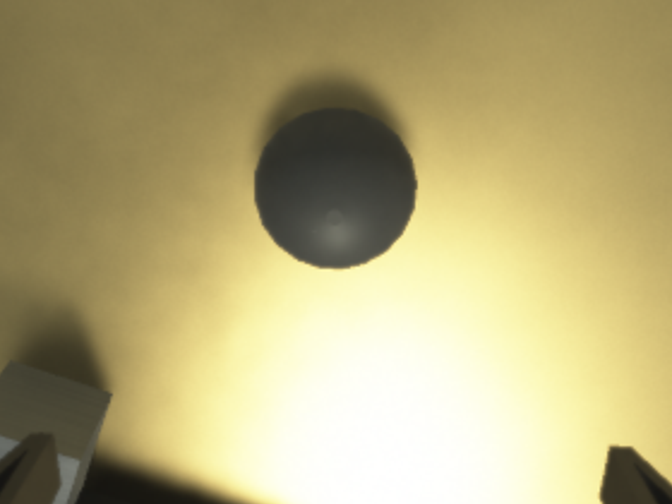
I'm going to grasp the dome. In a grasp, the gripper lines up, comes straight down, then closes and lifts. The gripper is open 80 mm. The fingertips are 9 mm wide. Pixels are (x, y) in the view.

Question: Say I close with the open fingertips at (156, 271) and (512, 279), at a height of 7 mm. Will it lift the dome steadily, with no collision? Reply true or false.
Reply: false
